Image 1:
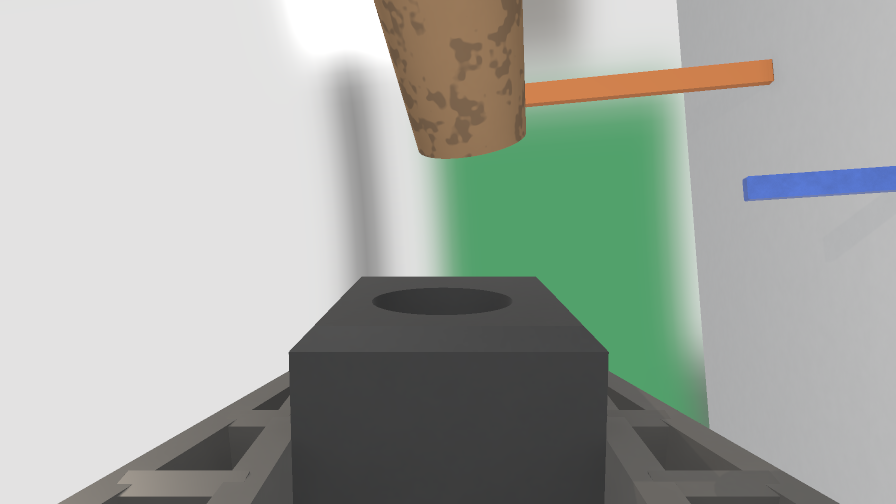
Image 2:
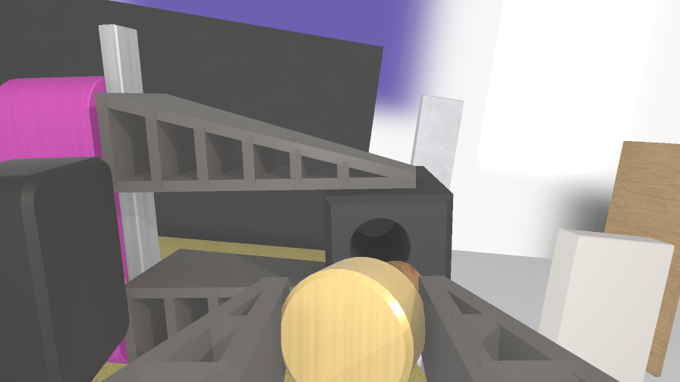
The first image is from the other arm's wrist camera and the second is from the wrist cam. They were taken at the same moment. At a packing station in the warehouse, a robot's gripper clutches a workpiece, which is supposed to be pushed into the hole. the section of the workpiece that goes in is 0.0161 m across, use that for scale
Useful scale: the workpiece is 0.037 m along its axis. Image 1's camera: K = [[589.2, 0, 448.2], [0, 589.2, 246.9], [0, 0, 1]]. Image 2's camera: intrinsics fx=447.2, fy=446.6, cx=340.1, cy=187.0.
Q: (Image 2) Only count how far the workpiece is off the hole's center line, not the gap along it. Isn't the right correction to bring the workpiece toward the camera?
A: Yes

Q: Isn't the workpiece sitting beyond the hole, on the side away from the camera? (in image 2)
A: Yes

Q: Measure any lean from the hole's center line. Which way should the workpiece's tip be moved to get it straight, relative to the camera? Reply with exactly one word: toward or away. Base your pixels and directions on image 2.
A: toward

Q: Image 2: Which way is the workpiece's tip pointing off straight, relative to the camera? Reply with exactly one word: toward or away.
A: away

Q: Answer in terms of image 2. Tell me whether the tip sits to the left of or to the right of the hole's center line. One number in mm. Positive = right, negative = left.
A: 2

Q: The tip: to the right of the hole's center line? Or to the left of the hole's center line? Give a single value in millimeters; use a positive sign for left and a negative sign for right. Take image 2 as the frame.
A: -2
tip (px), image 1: [471, 140]
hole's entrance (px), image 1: [442, 299]
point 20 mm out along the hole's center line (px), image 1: [442, 126]
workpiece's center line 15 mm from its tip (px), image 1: [450, 6]
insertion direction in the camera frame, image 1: [0.00, 0.99, 0.10]
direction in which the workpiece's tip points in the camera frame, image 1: [0.17, 0.89, 0.43]
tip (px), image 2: [396, 288]
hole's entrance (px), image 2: [380, 247]
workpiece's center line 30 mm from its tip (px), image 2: [353, 329]
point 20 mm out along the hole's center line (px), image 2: [385, 276]
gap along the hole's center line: 19 mm
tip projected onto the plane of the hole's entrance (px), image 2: [389, 259]
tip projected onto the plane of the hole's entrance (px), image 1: [471, 295]
